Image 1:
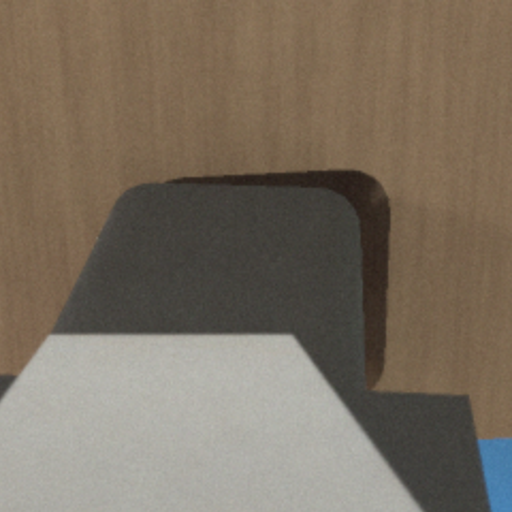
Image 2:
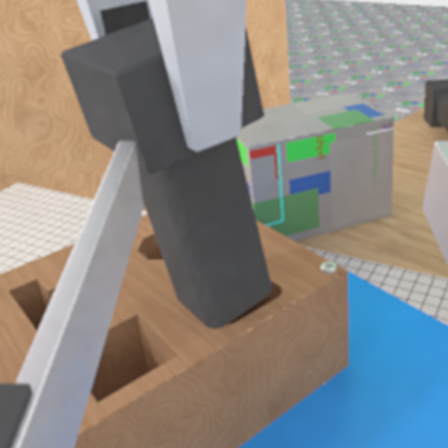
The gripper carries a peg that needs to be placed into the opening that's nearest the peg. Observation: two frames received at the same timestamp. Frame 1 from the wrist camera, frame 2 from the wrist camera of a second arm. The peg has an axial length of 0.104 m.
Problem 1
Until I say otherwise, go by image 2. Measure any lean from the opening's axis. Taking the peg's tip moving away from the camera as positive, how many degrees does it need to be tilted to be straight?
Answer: -4.2°
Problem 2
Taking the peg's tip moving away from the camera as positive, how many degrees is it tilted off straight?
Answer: 4.2°
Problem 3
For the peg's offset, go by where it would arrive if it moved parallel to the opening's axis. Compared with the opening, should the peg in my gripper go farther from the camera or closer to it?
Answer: It should go farther from the camera.
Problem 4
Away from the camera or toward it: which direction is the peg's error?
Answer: Toward the camera.
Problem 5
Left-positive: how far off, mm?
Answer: 3.5 mm
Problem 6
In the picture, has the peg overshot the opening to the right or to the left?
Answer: It has overshot to the left.
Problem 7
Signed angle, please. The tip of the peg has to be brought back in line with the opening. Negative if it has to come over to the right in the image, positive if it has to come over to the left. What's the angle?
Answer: 7.3°
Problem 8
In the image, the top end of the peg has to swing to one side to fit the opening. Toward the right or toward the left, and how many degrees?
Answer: Toward the right, 7.3°
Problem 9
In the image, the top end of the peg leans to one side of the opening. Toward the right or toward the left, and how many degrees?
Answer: Toward the left, 7.3°
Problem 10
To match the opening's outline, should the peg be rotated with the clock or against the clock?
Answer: against
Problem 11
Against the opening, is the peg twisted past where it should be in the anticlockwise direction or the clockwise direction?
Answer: clockwise
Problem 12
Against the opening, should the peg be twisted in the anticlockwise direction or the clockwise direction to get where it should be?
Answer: anticlockwise
